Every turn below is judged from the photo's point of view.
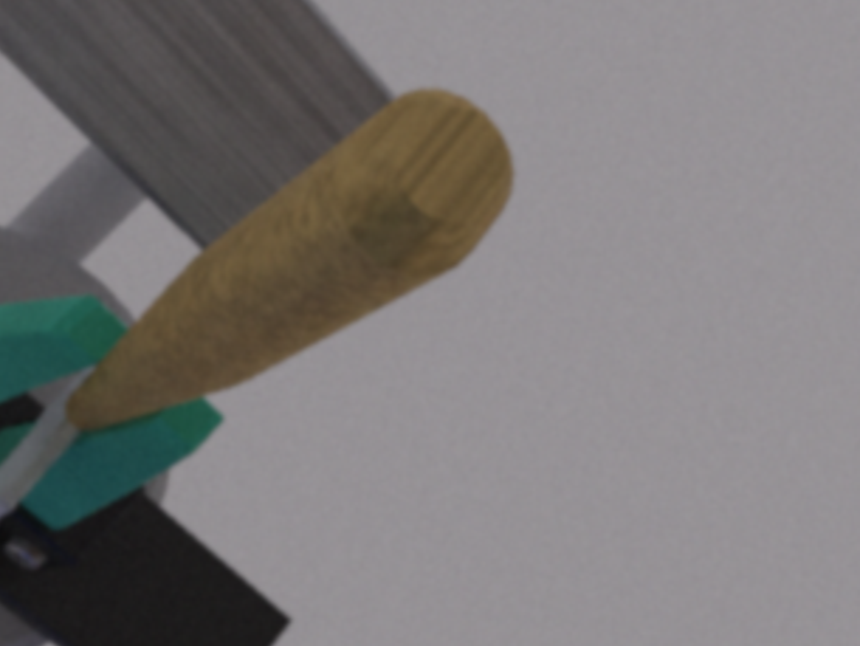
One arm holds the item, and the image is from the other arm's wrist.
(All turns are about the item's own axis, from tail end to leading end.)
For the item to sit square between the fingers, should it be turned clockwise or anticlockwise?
clockwise

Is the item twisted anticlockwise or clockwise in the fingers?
anticlockwise
